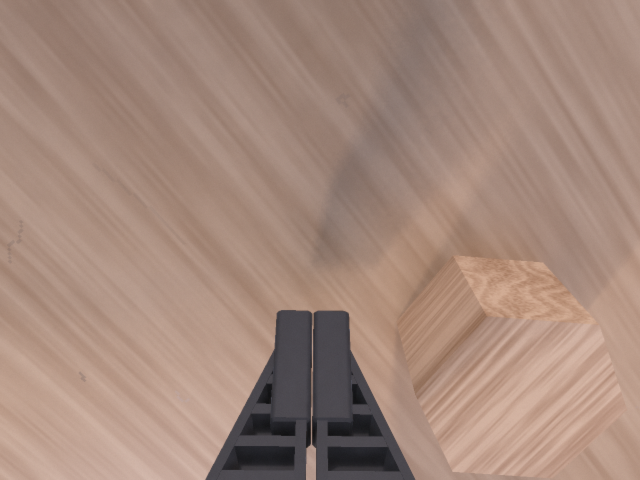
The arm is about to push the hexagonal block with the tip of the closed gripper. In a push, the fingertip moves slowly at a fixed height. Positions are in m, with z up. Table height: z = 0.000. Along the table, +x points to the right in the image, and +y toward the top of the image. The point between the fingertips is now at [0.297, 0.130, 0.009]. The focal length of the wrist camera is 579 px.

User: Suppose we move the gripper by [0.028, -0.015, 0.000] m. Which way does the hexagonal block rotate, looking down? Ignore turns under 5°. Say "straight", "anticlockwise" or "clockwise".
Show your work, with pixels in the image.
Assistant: The push goes from [312, 326] to [450, 390].
In the image, it goes mostly right.
The center of mass is at [500, 361]. Projected to the push's height, it's at [495, 351].
The push's line passes below the center of mass.
Pushing right, below the center of mass, turns it counterclockwise.
Answer: anticlockwise

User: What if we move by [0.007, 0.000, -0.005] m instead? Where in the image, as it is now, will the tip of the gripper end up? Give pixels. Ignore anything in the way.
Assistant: [345, 314]

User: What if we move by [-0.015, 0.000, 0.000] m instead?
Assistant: [235, 326]
